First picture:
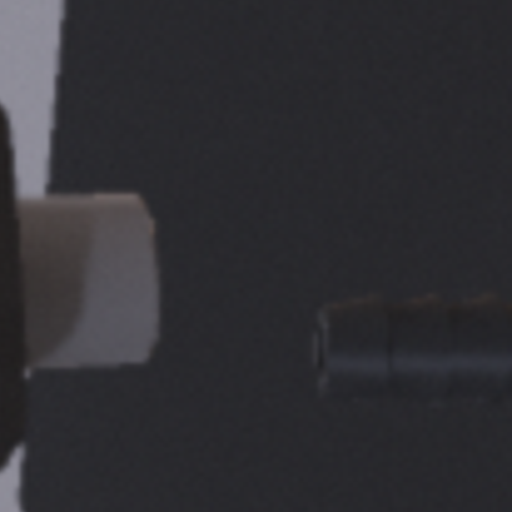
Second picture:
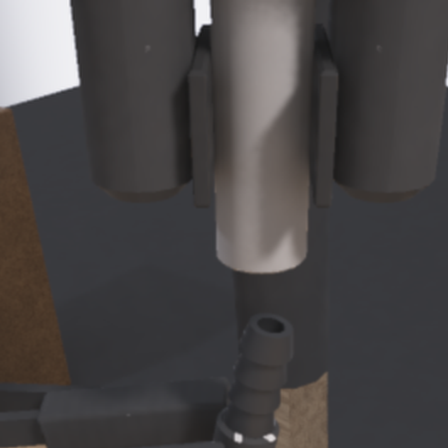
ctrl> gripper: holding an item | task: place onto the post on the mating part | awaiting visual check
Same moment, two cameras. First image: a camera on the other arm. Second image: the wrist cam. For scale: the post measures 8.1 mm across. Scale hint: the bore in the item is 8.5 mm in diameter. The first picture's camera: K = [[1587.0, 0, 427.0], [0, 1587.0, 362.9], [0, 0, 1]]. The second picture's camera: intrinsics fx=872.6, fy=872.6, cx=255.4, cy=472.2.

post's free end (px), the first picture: [322, 351]
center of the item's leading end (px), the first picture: [140, 278]
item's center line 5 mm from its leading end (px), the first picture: [66, 281]
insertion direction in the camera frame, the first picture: [0.98, -0.01, 0.20]
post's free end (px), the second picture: [271, 325]
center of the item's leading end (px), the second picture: [261, 255]
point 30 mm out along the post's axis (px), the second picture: [320, 112]
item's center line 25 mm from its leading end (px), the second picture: [262, 41]
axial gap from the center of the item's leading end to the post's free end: 13 mm
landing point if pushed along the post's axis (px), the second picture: [243, 339]
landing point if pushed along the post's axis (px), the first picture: [329, 279]

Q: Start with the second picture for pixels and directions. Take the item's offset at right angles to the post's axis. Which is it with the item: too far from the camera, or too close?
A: Too close to the camera, 5 mm.

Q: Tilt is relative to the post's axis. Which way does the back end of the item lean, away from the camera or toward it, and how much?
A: Away from the camera, 2 degrees.

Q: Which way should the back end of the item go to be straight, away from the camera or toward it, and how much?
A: Toward the camera, 2 degrees.

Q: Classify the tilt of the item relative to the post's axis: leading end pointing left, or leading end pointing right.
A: right

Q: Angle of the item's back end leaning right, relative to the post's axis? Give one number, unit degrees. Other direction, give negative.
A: -11
